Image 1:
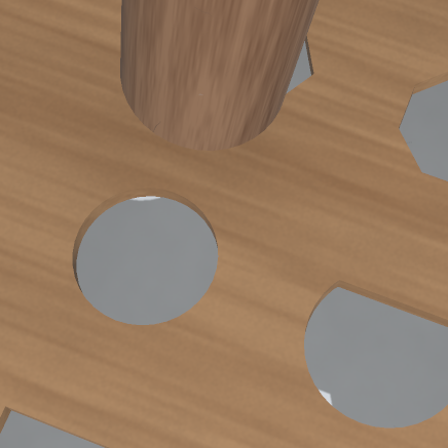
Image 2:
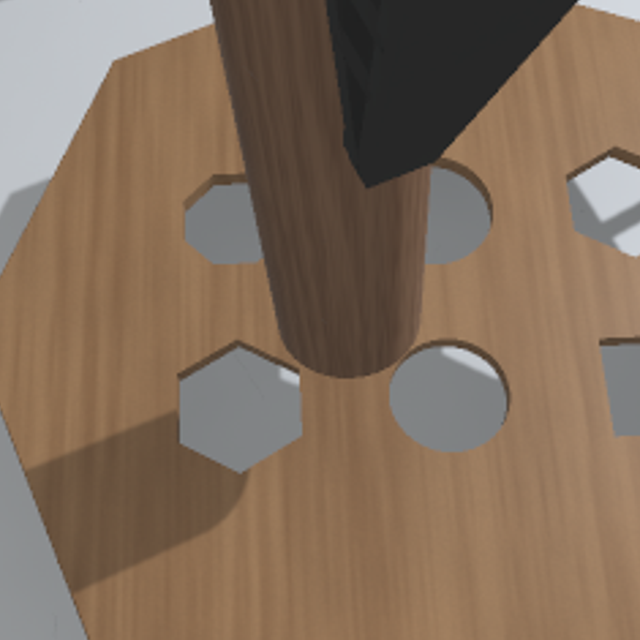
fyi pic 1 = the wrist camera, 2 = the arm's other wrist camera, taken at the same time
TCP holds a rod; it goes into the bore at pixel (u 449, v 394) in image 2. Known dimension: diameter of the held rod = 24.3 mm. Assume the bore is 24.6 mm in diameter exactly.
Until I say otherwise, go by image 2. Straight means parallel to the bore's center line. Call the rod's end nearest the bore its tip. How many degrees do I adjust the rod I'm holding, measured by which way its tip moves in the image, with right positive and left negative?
-5°
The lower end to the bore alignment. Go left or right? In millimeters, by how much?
Right, 21 mm
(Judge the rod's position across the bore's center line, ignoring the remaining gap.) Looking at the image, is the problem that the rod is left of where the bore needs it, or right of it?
It's left of it.
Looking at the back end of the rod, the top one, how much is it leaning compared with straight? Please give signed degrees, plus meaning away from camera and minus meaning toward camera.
+7°
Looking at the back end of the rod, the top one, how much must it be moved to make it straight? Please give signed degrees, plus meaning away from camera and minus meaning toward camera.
-7°
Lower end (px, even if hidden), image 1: (203, 79)
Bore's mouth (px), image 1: (145, 254)
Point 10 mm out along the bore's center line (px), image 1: (137, 234)
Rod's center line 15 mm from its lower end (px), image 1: (213, 23)
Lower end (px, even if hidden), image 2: (349, 321)
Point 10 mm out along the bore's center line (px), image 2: (457, 375)
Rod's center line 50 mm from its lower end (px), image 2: (332, 74)
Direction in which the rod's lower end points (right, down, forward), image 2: [0.06, 0.42, 0.91]
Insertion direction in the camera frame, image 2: [0.00, 0.29, 0.96]
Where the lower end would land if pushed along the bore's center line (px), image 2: (345, 381)
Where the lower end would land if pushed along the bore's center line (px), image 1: (212, 157)
